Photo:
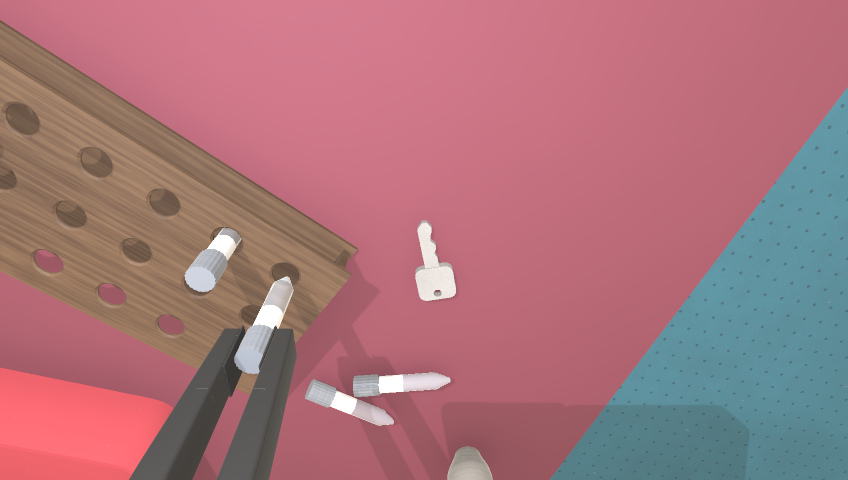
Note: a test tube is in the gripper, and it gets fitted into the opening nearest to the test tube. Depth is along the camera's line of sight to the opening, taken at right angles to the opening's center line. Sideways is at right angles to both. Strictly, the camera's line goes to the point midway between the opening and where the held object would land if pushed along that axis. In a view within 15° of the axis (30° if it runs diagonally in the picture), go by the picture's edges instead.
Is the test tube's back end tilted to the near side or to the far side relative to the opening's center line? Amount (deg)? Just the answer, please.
0 degrees
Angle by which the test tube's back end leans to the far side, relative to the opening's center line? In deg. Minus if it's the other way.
0
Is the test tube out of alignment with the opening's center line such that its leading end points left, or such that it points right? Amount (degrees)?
0 degrees
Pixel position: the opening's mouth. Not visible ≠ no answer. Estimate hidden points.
(285, 275)
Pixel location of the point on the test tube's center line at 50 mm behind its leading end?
(252, 358)
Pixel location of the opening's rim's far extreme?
(280, 286)
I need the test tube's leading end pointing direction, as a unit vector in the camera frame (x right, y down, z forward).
[0.00, -0.47, 0.88]
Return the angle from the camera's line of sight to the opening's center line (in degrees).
35 degrees
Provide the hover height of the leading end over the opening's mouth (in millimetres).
2.3 mm
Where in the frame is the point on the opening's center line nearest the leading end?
(284, 278)
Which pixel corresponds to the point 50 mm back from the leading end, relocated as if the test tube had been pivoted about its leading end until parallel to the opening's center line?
(252, 358)
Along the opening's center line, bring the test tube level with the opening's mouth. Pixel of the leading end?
(288, 275)
